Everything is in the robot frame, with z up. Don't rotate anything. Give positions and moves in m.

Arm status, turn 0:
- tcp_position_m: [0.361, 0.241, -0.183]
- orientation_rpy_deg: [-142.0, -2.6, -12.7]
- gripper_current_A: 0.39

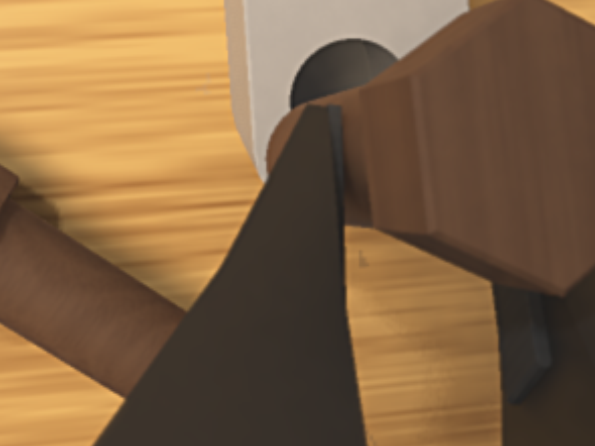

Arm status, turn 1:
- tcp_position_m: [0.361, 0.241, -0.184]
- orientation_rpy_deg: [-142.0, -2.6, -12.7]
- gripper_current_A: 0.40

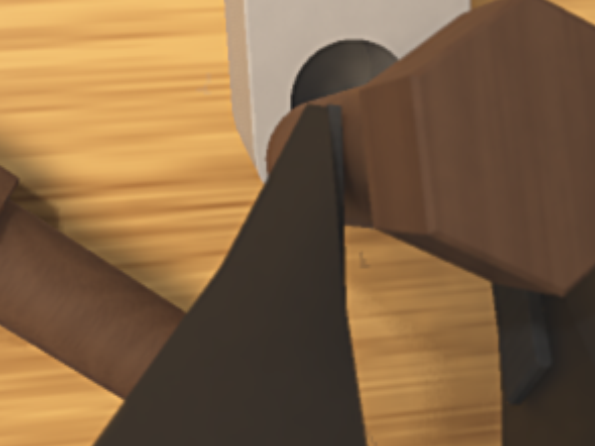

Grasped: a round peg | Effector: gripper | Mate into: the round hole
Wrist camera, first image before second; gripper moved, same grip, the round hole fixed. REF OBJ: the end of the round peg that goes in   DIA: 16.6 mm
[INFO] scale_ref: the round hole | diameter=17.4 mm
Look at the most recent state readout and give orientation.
[-142.0, -2.6, -12.7]

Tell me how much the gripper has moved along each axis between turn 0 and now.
[0.000, 0.000, -0.001]
